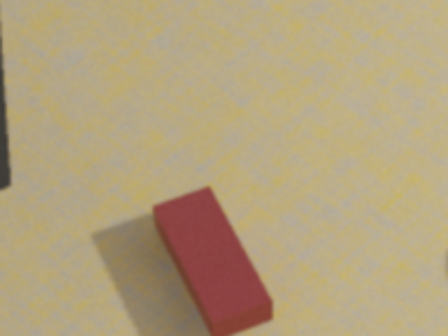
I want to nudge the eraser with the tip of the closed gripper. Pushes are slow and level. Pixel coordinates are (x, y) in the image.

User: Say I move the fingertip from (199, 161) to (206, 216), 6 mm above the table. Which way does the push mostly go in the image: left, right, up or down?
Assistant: down

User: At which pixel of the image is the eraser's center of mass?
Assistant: (211, 262)

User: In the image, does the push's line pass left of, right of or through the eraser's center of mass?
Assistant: Through it

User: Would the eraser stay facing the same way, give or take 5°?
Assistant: Yes
